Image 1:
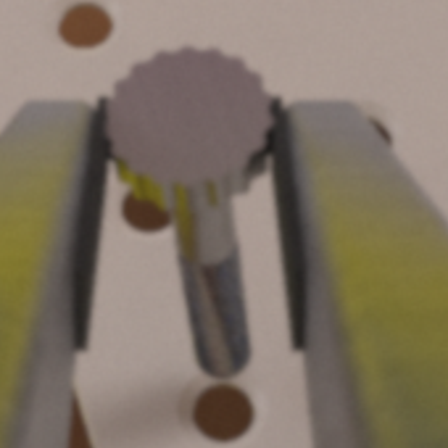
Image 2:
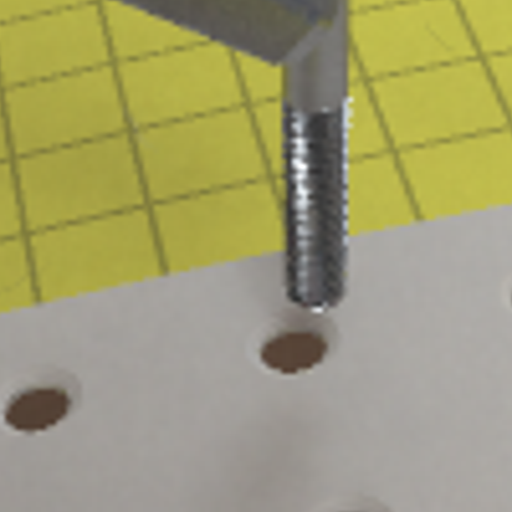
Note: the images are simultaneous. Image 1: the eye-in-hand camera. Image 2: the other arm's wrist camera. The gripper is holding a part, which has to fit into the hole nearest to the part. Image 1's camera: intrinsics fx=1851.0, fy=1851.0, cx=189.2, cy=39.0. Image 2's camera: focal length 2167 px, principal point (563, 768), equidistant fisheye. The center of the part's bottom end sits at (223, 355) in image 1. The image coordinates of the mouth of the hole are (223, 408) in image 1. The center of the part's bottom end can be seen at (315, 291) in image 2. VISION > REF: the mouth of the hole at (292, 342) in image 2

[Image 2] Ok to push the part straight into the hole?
Not yet. Swing the part's tail end 5.5° left, pivoting on its lower end. Shift the part 2.9 mm left and 0.9 mm away from the camera. Then slide it straight in.
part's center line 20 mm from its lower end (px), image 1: (208, 254)
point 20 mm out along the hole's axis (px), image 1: (218, 331)
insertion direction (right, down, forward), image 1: [0.04, 0.54, 0.84]
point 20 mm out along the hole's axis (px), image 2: (269, 186)
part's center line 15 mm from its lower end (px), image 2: (315, 166)
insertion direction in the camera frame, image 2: [0.01, 0.56, 0.83]
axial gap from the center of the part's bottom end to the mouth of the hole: 7.0 mm
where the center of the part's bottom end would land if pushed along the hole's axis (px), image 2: (322, 343)
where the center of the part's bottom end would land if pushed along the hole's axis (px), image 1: (224, 381)
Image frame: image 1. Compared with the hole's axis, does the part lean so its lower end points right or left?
right
